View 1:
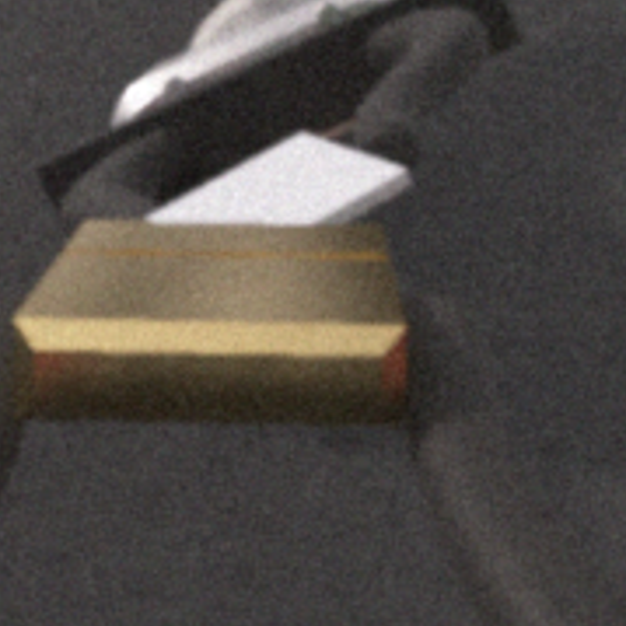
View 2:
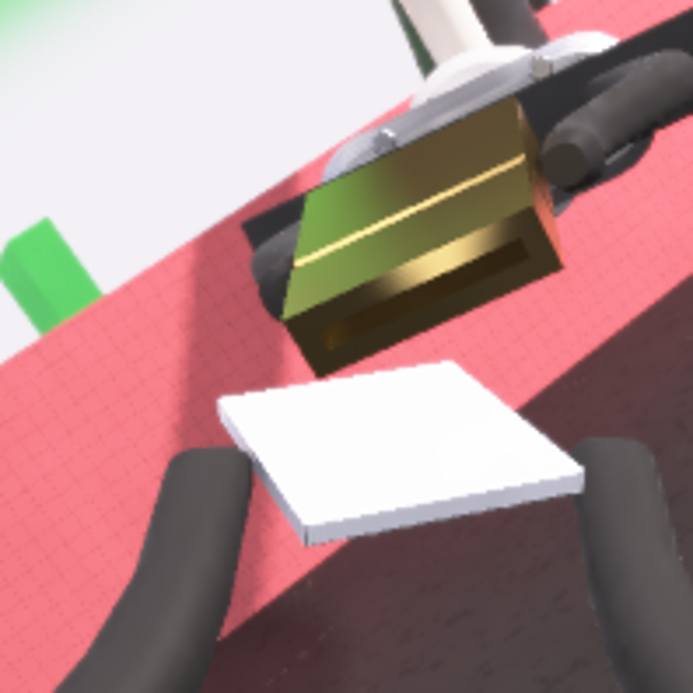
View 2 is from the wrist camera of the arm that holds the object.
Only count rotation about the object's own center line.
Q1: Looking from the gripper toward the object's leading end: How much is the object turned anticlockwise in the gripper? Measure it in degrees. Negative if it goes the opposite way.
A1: 1.6
